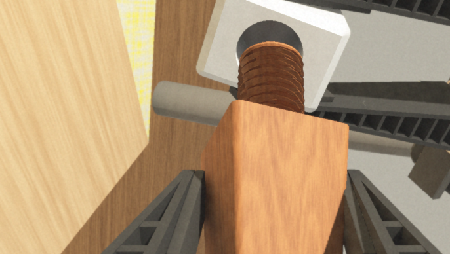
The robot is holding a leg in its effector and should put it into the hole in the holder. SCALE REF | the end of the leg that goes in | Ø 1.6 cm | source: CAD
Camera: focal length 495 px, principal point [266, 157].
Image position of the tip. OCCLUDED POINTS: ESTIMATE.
[270, 61]
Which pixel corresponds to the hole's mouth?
[269, 54]
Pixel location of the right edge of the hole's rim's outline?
[303, 55]
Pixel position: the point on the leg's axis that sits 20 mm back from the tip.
[271, 131]
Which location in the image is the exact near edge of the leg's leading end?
[272, 41]
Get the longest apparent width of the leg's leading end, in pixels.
59
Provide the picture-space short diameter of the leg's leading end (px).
39
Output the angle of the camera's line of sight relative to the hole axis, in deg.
18
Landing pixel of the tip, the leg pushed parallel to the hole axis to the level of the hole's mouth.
[271, 52]
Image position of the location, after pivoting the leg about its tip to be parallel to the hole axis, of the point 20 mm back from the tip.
[269, 93]
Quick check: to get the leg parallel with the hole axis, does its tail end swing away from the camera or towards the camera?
towards
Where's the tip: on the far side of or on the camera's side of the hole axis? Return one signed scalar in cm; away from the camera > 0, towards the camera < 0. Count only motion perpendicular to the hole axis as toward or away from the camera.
0.0
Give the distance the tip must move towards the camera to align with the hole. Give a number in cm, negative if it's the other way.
0.0
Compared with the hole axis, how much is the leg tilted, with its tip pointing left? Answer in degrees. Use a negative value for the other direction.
2
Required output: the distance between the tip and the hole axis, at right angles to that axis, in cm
0.1
